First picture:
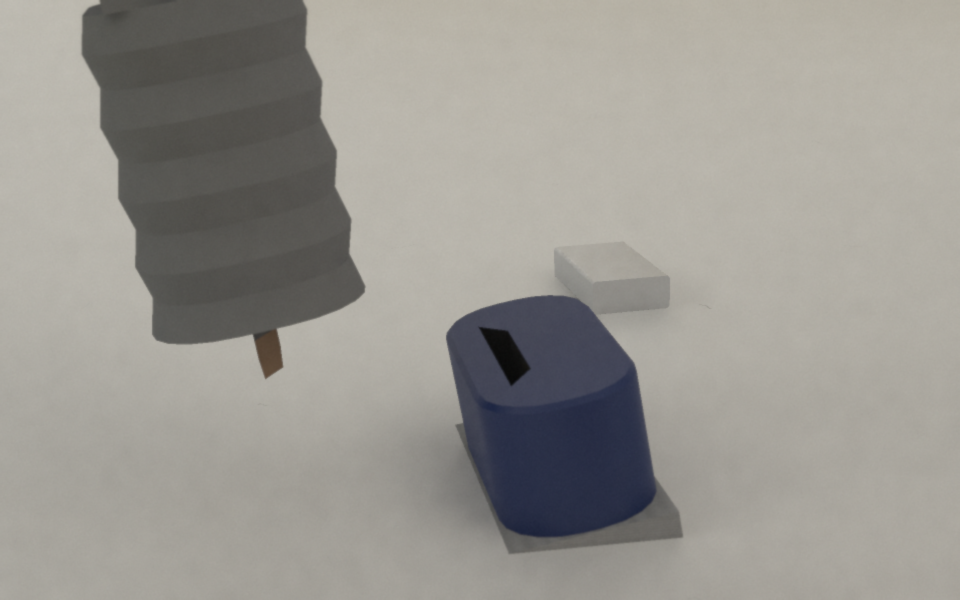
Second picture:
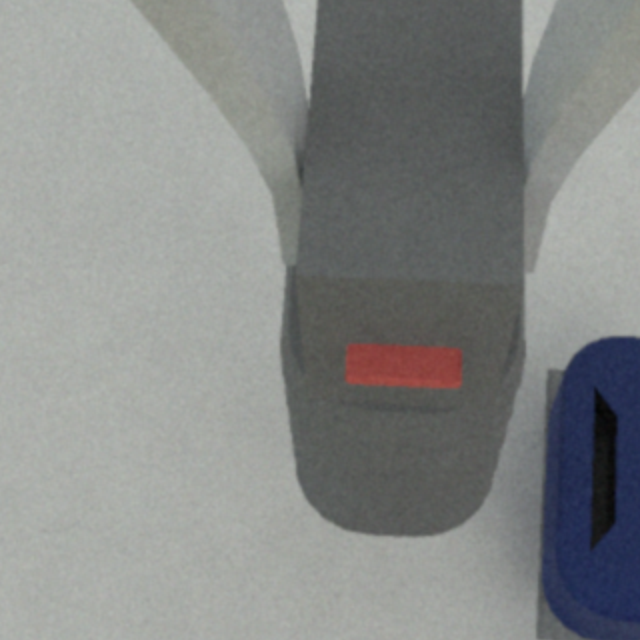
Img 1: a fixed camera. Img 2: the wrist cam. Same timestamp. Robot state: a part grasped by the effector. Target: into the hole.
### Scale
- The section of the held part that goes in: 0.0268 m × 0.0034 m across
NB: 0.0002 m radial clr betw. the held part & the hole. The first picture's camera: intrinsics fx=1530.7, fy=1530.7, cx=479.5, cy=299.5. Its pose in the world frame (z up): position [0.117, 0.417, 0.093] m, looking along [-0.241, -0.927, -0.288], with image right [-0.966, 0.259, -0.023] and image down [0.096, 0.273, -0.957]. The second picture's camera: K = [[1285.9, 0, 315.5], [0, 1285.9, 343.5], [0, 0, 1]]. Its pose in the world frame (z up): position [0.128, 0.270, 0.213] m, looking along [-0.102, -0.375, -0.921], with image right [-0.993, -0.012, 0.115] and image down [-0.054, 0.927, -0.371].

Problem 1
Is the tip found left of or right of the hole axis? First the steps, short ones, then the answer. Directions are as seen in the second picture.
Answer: Tip at (395, 418), hole at (604, 467)
Gap along the axis ≈ 6.9 mm
Pushed straight in, it lands at (395, 432)
Its miss has a component of 211.2 px left
Scale that way ≈ 6.23 px/mm
Offset = 211.2 / 6.23 = 33.9 mm
Answer: left
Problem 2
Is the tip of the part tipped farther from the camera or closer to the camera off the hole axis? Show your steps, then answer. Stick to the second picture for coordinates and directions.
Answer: Tip at (395, 418)
50 mm back along its center line: (405, 268)
If it were straight, that would be at (399, 282)
The difference has a component of 14.9 px farther from the camera
At about 7.34 px/mm, that's 14.9 / 7.34 = 2.0 mm
Its back end leans asin(2.0 / 50) = 2° that way, so its tip points closer to the camera
Answer: closer
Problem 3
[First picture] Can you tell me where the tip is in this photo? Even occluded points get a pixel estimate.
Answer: (269, 355)
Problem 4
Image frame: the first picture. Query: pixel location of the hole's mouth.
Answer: (506, 351)
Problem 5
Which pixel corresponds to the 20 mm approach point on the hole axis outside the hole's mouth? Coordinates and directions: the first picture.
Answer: (481, 223)
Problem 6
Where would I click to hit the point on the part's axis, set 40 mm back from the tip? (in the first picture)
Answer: (207, 86)
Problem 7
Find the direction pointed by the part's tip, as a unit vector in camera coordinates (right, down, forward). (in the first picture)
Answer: [0.18, 0.95, 0.27]
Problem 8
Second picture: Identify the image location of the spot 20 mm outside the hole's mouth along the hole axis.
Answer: (626, 426)
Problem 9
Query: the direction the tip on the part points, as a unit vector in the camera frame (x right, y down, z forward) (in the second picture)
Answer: [0.03, 0.42, 0.91]
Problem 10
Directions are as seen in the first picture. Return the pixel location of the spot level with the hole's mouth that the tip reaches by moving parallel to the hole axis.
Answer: (280, 398)
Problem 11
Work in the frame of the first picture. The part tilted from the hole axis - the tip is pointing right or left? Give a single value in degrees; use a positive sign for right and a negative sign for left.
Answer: -1
